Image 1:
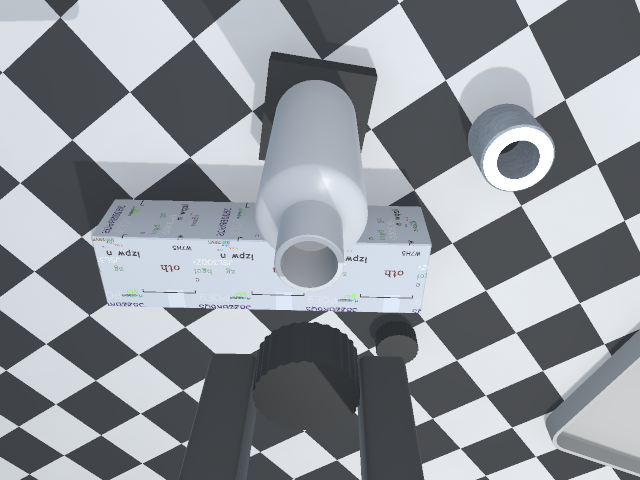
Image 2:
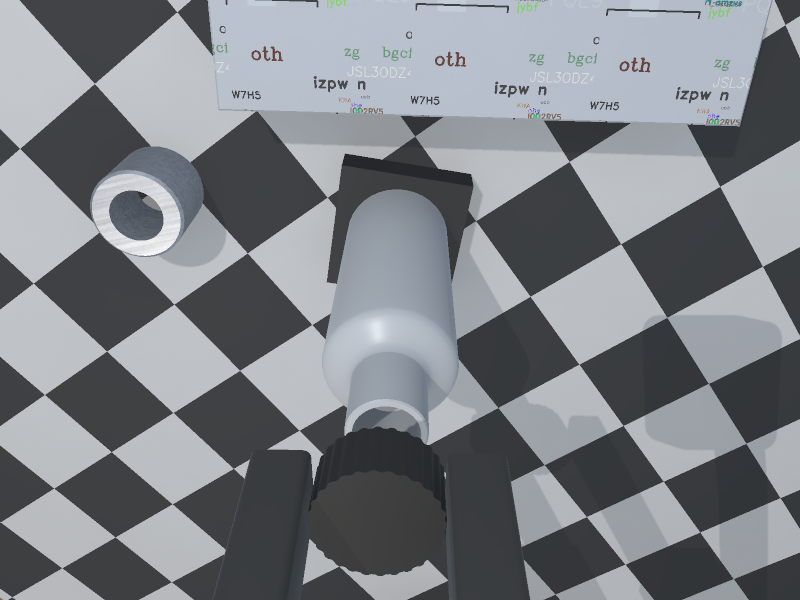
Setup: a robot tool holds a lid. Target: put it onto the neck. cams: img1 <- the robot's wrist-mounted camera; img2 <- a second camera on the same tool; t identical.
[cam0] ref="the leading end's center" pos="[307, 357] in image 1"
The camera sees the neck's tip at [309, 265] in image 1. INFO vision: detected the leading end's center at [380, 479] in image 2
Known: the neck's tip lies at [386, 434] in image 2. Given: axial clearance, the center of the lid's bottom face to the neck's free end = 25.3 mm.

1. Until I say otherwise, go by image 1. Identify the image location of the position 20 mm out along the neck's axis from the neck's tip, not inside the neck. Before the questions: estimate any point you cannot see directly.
[307, 312]
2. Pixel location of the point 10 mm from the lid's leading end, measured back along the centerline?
[306, 390]
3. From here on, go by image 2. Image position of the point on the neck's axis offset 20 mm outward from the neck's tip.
[383, 497]
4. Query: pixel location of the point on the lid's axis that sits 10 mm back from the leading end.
[377, 516]
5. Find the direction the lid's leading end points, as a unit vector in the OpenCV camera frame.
[0.04, -0.45, 0.89]
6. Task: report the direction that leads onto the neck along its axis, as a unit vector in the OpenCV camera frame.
[0.03, -0.49, 0.87]
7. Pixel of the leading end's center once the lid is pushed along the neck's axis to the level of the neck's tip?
[385, 399]
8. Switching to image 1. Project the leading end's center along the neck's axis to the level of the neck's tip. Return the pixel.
[310, 293]
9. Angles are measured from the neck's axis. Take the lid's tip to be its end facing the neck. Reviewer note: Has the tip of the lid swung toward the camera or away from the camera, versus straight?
The tip has swung 3° toward the camera.
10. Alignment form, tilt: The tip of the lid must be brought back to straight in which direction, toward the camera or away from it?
The tip must be brought back 3° away from the camera.
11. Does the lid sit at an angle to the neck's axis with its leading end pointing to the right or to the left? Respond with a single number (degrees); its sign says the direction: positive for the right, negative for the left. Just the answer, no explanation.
-1
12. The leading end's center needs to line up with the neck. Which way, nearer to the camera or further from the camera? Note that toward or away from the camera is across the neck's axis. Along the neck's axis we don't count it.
Nearer
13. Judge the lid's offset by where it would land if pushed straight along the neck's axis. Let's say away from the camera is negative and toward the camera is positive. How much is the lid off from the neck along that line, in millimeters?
-10 mm
